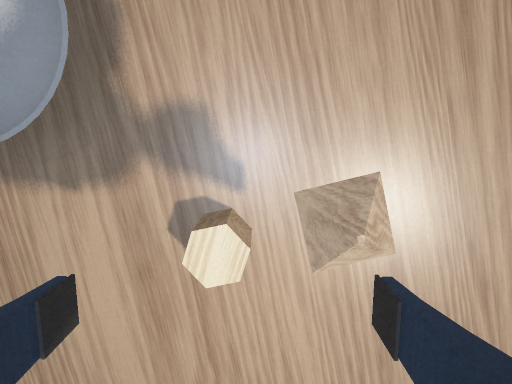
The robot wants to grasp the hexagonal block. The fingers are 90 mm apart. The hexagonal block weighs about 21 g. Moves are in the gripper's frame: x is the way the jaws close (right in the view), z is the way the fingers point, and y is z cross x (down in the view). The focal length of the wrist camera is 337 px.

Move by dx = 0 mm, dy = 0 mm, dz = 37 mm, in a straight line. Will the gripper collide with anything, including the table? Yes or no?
No

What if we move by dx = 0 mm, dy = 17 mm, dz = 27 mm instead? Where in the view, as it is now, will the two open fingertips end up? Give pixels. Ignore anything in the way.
(117, 307) and (346, 307)

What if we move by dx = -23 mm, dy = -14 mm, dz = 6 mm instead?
(9, 249) and (294, 249)

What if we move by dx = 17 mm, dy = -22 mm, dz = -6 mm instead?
(119, 235) and (444, 235)

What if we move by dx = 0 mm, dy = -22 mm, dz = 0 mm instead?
(71, 227) and (377, 227)
